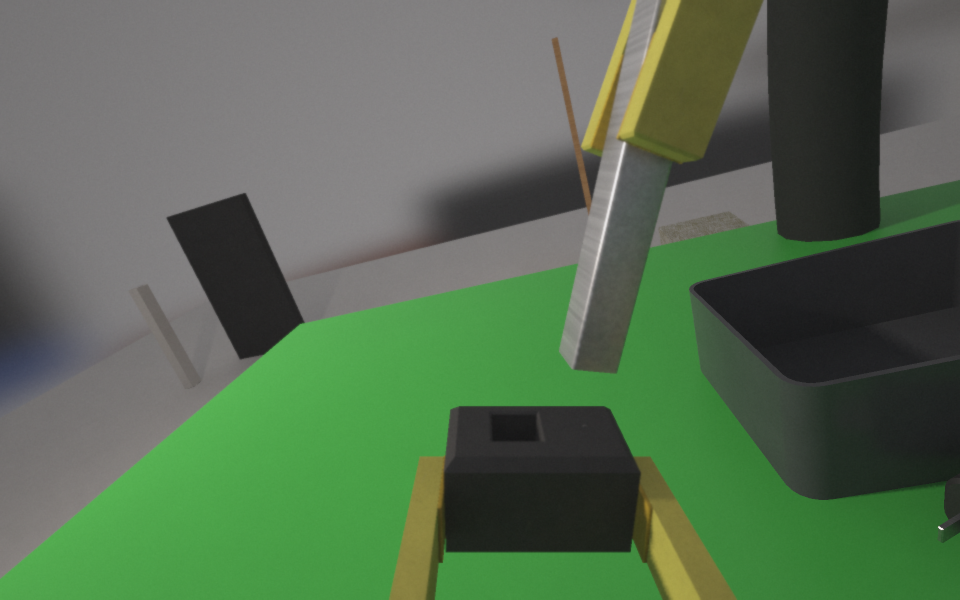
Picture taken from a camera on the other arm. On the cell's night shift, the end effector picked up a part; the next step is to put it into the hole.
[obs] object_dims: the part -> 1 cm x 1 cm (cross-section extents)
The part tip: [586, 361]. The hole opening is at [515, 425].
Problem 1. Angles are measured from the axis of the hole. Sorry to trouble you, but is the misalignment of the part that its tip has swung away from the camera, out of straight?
No

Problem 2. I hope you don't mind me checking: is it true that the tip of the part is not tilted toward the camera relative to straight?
No

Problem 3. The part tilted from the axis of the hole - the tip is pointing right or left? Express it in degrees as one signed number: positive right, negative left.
-9

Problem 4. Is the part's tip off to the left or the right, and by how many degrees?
The left, 9°

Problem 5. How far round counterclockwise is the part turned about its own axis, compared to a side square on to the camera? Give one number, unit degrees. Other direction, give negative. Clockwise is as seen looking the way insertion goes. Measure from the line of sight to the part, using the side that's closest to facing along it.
25

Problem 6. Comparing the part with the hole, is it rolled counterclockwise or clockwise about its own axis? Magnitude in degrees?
Counterclockwise, 7°
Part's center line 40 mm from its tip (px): [633, 169]
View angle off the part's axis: 69°

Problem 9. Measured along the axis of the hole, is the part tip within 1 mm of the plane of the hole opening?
No
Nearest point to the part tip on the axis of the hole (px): [517, 359]
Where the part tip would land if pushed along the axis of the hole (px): [581, 427]
